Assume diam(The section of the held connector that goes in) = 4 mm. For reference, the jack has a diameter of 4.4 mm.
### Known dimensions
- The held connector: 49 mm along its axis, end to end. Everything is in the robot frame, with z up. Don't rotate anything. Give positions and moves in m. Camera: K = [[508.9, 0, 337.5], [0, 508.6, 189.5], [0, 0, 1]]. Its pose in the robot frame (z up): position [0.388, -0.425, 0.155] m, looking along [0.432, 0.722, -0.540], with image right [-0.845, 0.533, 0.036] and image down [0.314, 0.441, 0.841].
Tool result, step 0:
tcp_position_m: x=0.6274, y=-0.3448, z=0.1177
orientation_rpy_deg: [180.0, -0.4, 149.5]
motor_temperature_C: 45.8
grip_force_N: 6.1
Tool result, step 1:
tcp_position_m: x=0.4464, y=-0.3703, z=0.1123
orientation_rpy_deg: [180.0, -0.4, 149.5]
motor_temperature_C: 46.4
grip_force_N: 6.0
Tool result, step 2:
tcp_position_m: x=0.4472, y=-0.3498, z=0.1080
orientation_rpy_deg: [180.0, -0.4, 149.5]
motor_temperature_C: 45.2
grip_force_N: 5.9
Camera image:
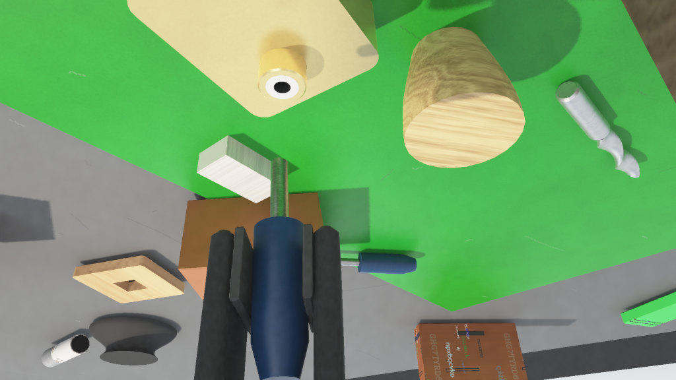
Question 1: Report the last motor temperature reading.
45.2 C

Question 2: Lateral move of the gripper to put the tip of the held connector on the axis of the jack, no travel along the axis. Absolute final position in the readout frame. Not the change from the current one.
x=0.4471, y=-0.3498, z=0.1080
